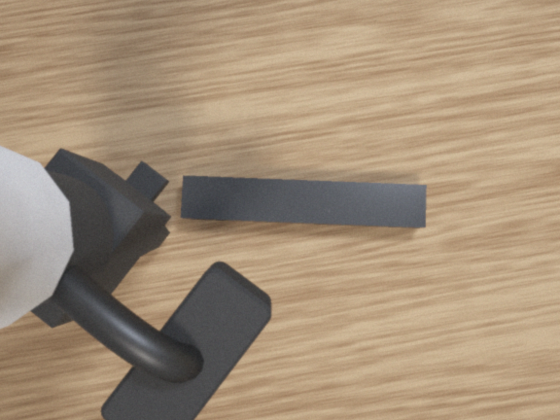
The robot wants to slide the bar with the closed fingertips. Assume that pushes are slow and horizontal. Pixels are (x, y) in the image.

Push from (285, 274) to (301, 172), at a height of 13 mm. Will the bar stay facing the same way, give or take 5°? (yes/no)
no
